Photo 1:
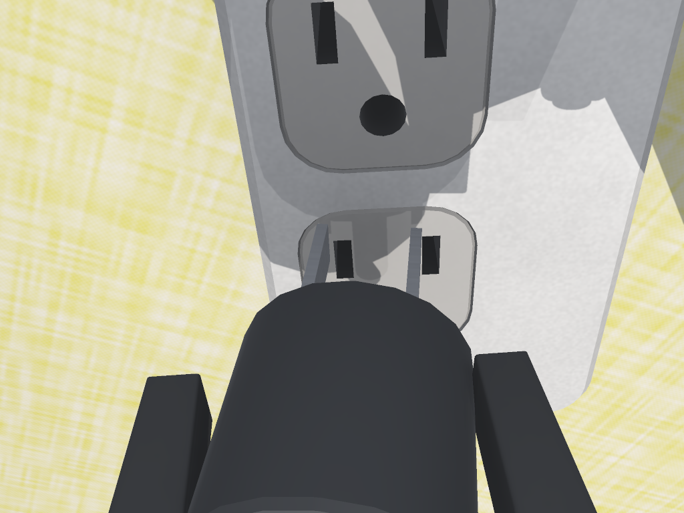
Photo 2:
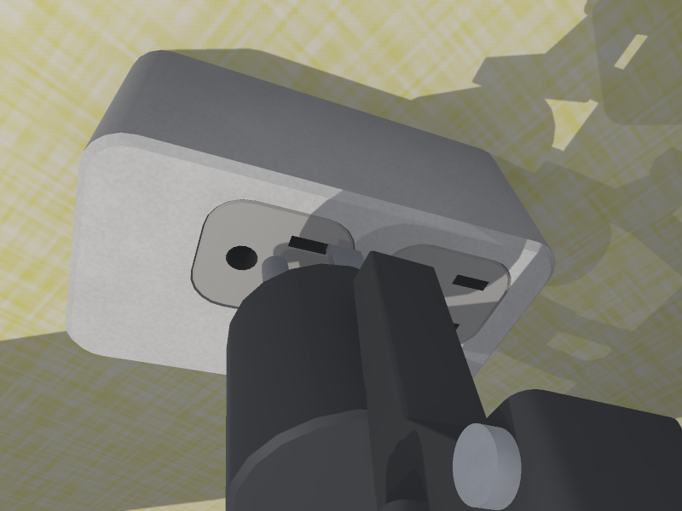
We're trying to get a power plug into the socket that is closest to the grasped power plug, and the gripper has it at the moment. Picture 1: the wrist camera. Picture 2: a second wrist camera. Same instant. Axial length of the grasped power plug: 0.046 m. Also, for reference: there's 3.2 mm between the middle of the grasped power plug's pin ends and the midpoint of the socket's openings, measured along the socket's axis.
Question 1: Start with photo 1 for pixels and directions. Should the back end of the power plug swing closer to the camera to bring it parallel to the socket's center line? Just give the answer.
no
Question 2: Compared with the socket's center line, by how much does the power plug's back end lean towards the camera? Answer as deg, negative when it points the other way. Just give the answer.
2.4
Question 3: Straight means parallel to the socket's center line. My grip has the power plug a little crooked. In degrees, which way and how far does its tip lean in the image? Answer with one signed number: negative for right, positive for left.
-6.7°
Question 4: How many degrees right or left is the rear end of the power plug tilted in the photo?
6.7° left.
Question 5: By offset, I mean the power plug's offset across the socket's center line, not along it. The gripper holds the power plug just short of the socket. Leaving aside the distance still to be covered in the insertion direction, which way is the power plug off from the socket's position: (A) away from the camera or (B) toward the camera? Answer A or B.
B
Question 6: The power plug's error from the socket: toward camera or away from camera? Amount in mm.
Toward camera, 5.5 mm.
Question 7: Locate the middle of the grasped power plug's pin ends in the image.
(370, 271)
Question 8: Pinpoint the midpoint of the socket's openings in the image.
(388, 283)
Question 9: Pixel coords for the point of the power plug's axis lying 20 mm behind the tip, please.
(355, 377)
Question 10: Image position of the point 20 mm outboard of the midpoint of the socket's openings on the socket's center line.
(395, 389)
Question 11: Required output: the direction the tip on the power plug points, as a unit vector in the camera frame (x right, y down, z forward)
[0.12, -0.62, 0.77]
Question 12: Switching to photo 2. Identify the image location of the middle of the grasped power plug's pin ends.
(305, 271)
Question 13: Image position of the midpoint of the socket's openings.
(272, 264)
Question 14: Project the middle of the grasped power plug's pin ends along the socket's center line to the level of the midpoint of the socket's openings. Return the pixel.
(304, 260)
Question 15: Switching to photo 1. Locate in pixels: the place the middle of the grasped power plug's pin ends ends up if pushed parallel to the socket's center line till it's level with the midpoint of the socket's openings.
(369, 256)
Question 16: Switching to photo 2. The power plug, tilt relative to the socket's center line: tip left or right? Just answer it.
left
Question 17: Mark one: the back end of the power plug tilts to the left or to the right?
right
